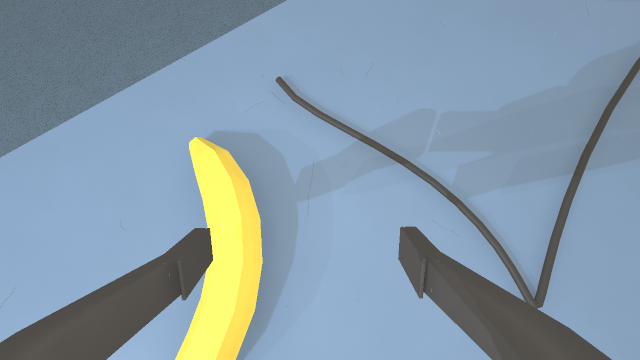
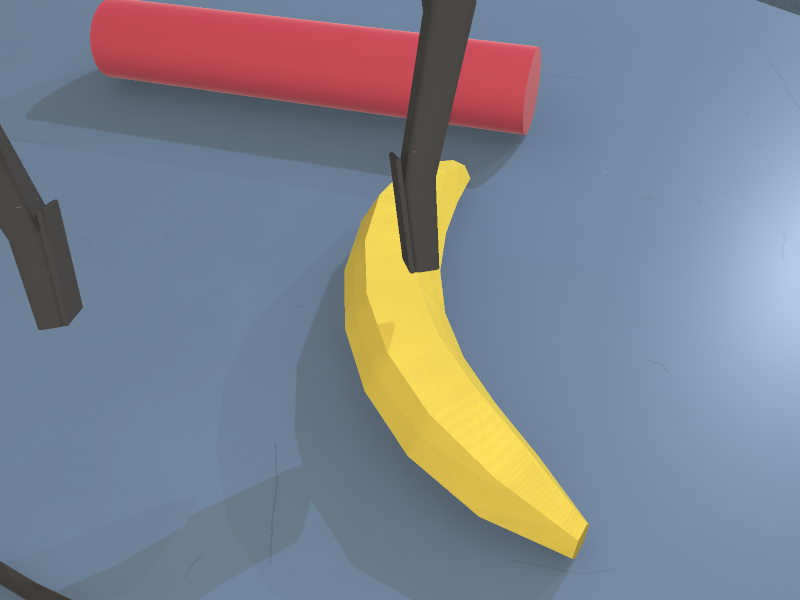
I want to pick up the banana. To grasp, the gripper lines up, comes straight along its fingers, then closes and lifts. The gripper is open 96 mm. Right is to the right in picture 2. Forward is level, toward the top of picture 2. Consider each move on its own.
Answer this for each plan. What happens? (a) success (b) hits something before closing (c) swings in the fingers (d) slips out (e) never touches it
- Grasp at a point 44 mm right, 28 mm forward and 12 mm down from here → e
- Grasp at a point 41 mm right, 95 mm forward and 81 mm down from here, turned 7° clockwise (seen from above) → b
